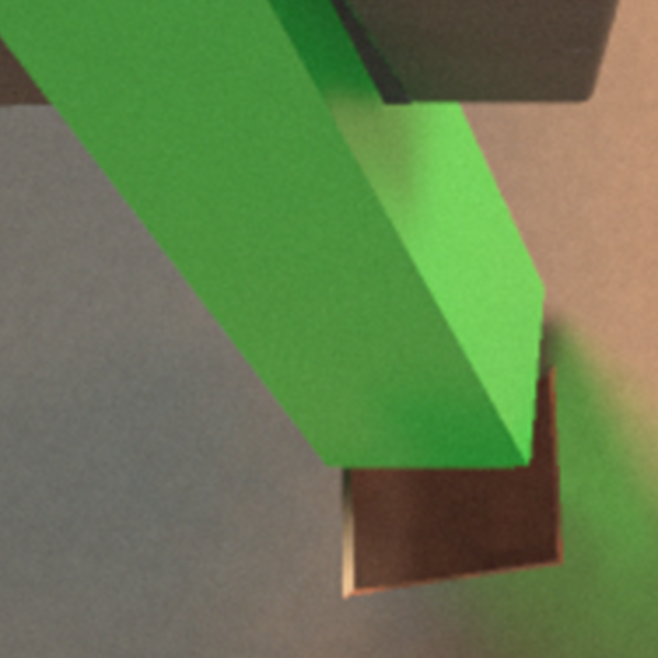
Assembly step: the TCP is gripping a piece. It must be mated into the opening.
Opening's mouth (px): (450, 478)
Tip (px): (437, 376)
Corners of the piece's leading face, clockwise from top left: (349, 289), (544, 288), (528, 466), (328, 468)
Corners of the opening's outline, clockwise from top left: (348, 400), (547, 372), (555, 558), (350, 588)
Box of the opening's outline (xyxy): [348, 372, 555, 588]
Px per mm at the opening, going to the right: 23.8
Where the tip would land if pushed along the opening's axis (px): (450, 392)
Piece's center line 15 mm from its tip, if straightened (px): (304, 205)

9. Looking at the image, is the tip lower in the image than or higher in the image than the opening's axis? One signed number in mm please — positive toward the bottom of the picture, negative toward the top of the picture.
-3.9

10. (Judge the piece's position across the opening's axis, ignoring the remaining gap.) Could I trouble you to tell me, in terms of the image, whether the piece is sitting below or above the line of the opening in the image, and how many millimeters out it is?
Above, 3.9 mm

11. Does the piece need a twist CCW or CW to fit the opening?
It needs a 7° twist CCW.

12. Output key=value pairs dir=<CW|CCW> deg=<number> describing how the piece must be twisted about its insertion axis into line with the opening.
dir=CCW deg=7

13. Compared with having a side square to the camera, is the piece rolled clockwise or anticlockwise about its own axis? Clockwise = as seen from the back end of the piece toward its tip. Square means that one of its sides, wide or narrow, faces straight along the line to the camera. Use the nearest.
Clockwise
